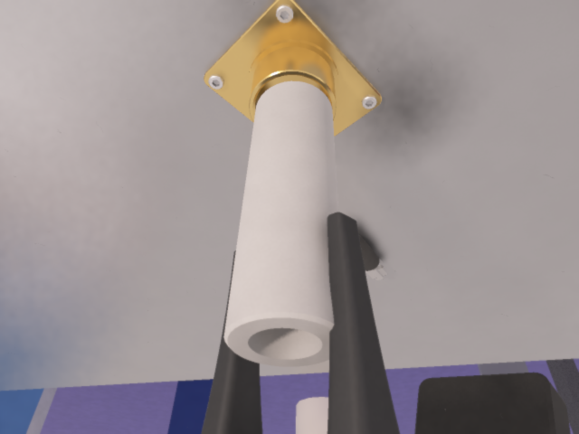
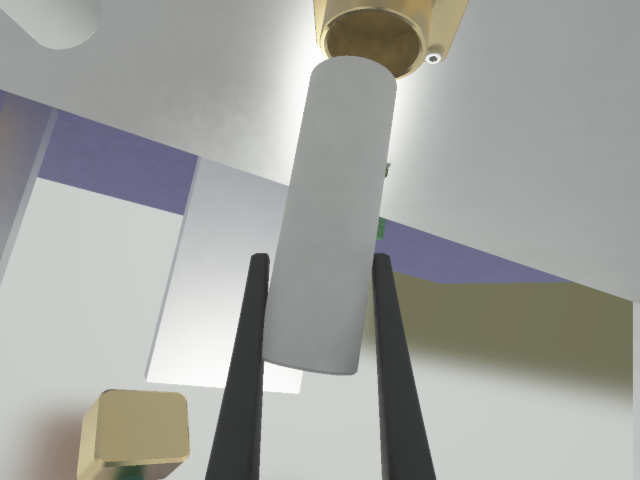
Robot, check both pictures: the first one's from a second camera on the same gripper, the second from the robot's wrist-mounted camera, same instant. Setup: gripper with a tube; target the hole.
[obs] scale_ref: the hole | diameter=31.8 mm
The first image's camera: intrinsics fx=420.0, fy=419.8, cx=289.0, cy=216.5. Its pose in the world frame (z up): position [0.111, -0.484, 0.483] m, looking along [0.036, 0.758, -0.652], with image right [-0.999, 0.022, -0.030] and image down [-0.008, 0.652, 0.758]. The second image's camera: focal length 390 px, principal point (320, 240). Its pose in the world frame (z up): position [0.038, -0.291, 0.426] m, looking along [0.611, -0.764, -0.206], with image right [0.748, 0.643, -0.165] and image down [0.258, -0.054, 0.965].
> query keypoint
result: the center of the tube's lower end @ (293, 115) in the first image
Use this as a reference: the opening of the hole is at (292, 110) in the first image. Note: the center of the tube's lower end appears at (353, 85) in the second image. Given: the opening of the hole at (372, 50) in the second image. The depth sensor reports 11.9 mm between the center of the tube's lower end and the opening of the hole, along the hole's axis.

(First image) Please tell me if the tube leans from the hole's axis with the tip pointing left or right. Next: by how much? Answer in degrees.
0°
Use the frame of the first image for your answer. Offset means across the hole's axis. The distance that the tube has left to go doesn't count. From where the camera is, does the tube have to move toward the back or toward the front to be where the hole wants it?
back
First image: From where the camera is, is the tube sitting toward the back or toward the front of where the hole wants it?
front
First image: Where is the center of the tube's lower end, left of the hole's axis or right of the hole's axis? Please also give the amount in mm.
Right, 0.7 mm
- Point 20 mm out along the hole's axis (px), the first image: (291, 140)
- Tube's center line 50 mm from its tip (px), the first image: (290, 210)
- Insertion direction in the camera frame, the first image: [0.03, -0.76, 0.65]
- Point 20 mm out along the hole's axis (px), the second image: (363, 102)
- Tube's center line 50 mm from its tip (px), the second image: (330, 223)
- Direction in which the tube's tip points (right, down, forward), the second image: [0.16, -0.96, 0.21]
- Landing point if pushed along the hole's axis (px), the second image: (358, 56)
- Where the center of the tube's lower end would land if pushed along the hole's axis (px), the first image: (294, 98)
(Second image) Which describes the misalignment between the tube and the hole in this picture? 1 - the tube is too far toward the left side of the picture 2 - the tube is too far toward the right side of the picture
1
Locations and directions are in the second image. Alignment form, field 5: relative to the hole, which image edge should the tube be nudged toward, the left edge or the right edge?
Right edge
